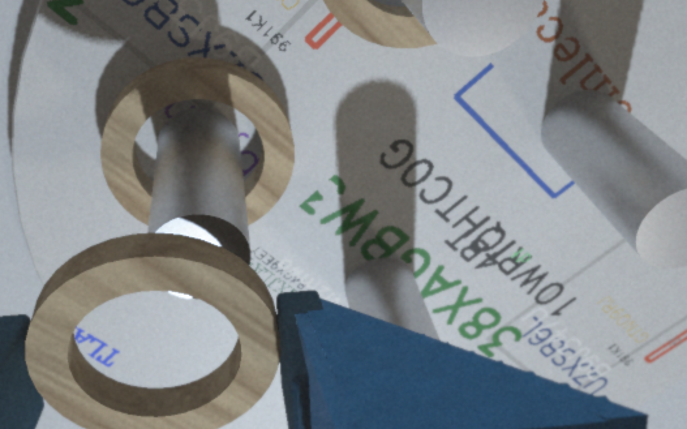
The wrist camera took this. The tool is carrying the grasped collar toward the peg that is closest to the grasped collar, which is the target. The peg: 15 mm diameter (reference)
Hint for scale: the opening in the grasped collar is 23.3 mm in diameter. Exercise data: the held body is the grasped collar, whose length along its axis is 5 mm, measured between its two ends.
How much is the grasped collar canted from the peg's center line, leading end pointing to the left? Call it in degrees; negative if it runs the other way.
+1
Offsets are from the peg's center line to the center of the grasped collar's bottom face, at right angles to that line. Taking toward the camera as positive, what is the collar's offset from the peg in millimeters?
-9.5 mm
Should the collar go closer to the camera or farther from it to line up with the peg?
Closer
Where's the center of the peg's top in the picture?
(198, 258)
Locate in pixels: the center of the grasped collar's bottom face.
(157, 329)
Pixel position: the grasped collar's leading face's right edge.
(276, 330)
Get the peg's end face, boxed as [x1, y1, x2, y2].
[145, 214, 250, 298]
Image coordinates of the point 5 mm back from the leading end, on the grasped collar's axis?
(155, 355)
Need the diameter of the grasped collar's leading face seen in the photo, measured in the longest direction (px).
243
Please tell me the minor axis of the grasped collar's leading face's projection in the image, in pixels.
180
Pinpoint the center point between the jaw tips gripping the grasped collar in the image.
(159, 350)
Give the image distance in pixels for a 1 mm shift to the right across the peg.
7.1
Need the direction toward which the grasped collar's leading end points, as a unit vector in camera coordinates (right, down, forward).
[-0.10, -0.51, 0.86]
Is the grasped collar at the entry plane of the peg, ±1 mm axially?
No
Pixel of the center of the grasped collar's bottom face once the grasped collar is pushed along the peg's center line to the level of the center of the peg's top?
(159, 308)
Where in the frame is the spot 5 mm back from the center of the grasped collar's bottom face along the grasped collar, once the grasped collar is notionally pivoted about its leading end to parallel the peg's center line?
(155, 355)
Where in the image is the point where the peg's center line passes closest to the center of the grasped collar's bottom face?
(198, 278)
